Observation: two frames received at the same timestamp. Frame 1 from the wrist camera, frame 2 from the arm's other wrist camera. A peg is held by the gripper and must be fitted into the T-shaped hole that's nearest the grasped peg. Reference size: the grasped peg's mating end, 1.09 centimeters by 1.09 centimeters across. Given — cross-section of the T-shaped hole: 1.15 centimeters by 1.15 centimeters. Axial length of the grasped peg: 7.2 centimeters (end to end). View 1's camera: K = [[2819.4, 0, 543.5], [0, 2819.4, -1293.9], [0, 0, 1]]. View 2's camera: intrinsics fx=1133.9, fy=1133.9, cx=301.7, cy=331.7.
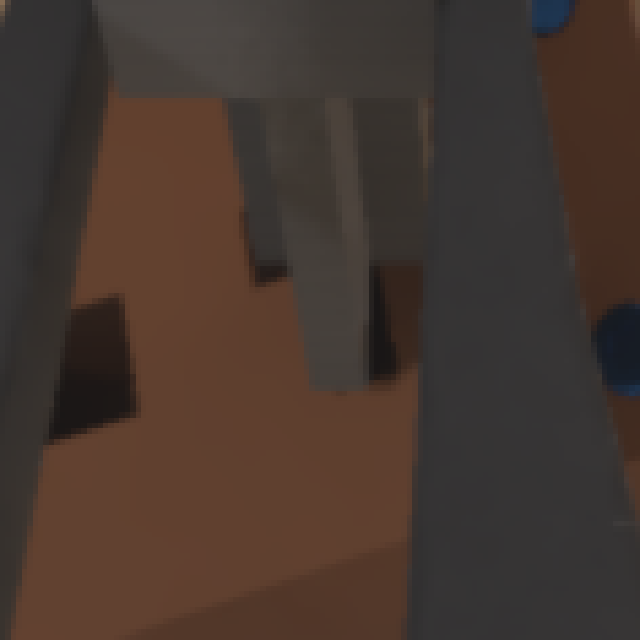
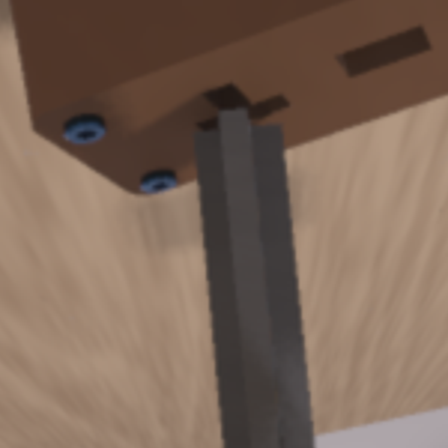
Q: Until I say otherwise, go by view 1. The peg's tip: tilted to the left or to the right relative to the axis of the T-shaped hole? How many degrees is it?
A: 7° left

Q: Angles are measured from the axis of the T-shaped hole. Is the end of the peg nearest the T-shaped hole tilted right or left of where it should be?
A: left

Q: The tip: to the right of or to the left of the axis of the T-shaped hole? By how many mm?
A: 0 mm

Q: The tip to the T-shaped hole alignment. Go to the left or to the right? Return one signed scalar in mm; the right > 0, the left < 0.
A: 0

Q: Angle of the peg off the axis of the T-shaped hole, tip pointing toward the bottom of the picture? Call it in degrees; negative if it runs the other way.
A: 7

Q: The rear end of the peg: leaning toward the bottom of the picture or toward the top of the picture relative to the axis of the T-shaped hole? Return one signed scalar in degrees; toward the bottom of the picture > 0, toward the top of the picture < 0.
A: -7

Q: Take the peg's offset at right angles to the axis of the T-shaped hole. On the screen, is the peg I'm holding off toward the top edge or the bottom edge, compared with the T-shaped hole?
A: bottom

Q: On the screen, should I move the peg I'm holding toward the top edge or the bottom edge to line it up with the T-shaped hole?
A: top

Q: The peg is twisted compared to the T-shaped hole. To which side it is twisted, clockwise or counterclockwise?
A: Clockwise

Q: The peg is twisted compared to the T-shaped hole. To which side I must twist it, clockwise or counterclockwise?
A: Counterclockwise
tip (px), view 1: (342, 291)
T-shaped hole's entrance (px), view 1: (347, 280)
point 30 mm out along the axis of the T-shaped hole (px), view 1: (249, 170)
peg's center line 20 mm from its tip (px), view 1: (325, 170)
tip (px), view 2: (236, 123)
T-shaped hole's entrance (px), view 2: (234, 105)
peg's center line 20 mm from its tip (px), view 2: (252, 287)
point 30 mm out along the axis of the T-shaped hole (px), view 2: (287, 339)
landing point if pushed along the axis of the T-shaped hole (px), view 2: (231, 102)
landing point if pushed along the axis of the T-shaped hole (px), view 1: (350, 300)

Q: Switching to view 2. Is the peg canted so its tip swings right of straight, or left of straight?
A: Right

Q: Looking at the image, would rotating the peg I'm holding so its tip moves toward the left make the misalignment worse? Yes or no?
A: No
